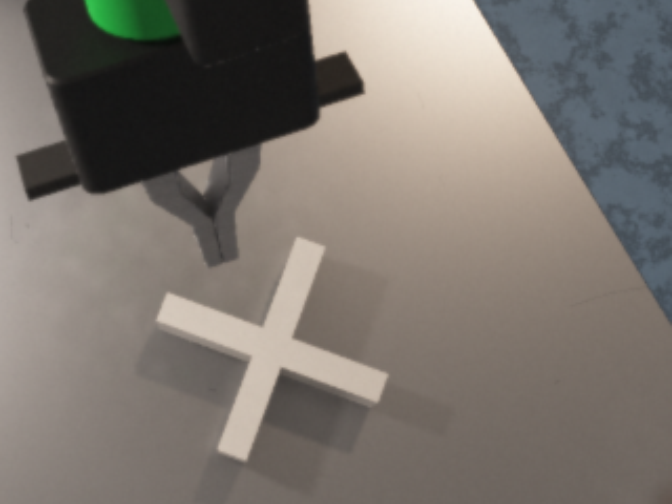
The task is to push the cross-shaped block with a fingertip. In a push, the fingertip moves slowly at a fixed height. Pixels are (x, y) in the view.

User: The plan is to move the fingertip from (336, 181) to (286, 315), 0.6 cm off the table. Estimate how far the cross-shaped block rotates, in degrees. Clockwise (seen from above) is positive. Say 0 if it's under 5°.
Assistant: 0
